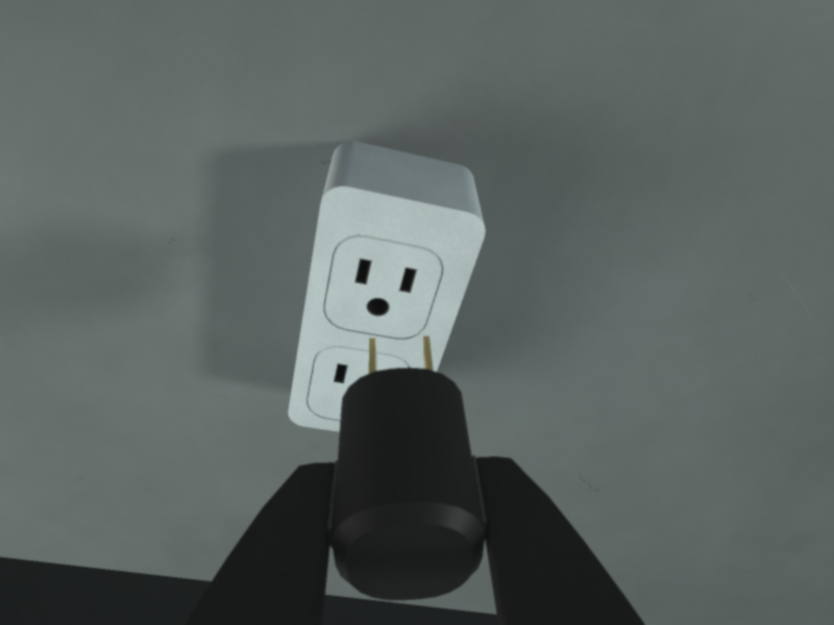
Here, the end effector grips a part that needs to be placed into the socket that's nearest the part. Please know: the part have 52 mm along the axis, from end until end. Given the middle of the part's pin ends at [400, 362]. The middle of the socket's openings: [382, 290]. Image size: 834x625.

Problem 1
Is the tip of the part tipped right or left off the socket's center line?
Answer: left
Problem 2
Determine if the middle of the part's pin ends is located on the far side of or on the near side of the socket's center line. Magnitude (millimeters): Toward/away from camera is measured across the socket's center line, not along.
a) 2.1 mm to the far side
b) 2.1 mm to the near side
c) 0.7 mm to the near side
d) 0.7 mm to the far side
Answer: d
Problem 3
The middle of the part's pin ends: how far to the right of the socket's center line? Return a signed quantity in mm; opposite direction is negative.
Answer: 5.3
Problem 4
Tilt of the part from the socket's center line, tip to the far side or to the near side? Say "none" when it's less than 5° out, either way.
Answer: none
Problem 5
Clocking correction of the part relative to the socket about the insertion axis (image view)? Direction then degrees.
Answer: CW 14 deg
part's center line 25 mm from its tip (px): [403, 442]
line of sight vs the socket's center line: 35°
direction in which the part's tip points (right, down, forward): [-0.06, -0.61, 0.79]
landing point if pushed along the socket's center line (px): [400, 293]
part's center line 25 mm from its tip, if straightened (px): [399, 441]
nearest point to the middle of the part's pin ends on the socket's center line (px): [378, 359]
